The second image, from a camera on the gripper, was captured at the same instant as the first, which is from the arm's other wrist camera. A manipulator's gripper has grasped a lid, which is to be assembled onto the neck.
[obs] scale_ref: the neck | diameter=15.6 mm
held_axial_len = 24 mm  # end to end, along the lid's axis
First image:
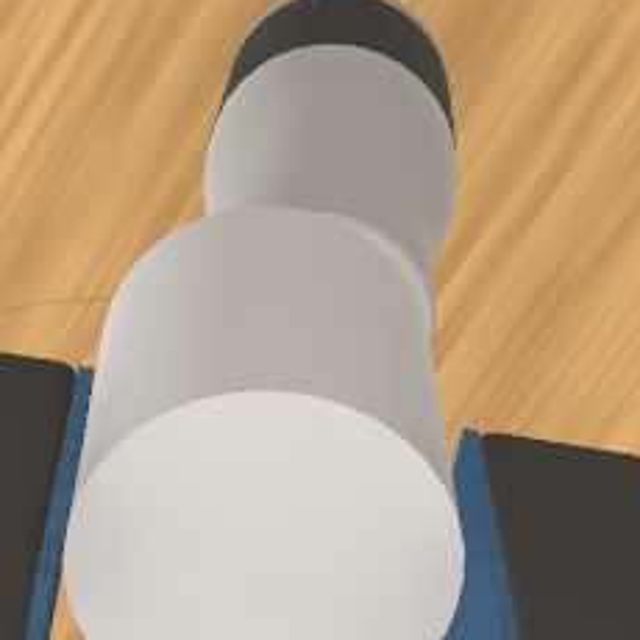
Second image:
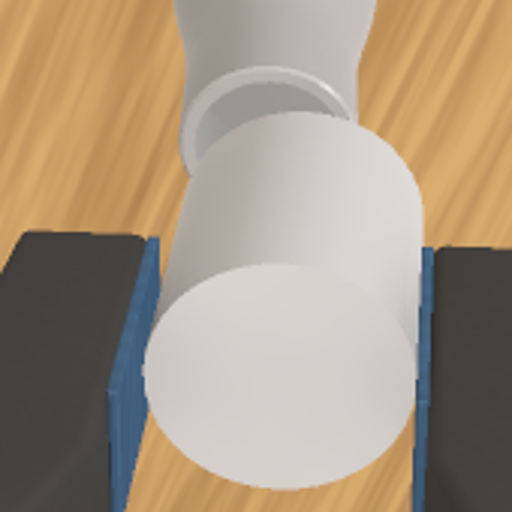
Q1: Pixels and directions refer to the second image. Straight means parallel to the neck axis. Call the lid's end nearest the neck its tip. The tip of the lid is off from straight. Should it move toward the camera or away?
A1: toward

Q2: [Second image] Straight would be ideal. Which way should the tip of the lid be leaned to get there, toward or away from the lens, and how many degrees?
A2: Toward the lens, 3°

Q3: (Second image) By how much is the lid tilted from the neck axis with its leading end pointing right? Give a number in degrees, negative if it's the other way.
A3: 4

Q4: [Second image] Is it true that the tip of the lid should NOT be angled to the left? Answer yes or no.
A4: no

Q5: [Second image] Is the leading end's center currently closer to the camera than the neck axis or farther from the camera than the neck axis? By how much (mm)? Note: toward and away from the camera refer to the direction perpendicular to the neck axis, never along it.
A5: Farther, 1.1 mm

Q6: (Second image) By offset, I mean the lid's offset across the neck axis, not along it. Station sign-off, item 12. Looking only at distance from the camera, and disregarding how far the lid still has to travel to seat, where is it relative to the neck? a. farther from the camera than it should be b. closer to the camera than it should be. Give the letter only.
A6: a

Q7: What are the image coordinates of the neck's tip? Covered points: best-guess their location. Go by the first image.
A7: (317, 326)

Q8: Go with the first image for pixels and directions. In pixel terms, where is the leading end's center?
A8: (265, 356)

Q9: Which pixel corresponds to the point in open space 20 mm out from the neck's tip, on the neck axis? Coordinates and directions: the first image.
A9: (305, 458)

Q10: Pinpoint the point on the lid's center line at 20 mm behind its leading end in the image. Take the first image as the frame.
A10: (264, 529)

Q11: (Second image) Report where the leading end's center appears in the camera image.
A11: (304, 215)

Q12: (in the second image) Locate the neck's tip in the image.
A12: (268, 145)

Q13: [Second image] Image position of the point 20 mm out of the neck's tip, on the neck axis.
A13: (263, 279)

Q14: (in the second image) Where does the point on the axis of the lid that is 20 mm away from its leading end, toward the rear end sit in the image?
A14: (284, 351)

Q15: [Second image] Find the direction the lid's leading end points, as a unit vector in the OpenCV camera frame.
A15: [-0.04, -0.44, 0.90]

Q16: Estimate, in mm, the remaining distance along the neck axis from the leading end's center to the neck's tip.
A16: 9.3 mm

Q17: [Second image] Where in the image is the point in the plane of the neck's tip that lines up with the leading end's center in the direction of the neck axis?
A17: (304, 156)

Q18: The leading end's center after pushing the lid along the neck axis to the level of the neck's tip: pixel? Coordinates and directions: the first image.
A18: (274, 301)
